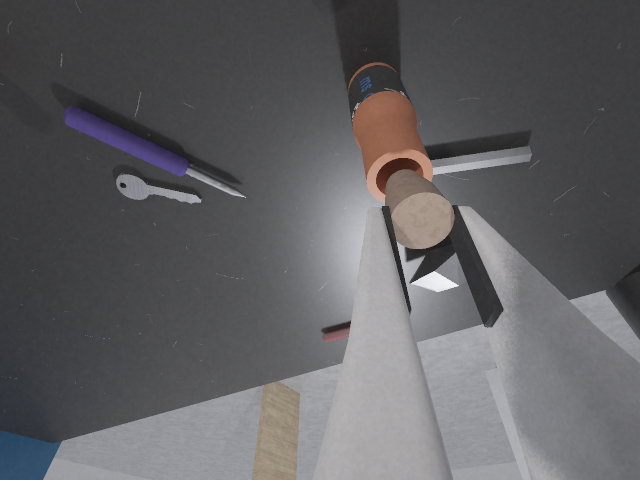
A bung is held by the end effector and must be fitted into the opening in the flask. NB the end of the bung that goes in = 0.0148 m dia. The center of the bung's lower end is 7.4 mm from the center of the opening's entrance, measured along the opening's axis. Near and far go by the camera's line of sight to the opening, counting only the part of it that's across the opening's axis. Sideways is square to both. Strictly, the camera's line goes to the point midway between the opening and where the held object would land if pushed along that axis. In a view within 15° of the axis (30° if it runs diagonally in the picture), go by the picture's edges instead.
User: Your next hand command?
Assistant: Tilt the bung's rear end 4° left and 14° away from the camera, pivoting on its tip. Move the bung 0.6 mm left and 1.8 mm away from the camera. Then push it straight in.
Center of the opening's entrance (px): (399, 178)
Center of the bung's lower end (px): (404, 187)
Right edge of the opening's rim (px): (423, 170)
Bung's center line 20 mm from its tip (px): (418, 215)
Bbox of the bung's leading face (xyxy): [385, 169, 422, 204]
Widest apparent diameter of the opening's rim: 48 px
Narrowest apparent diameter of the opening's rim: 38 px
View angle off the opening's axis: 36°
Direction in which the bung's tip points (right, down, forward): [0.03, -0.50, 0.86]
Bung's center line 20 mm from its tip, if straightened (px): (417, 231)
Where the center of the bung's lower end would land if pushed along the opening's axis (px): (400, 173)
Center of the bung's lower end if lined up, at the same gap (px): (403, 192)
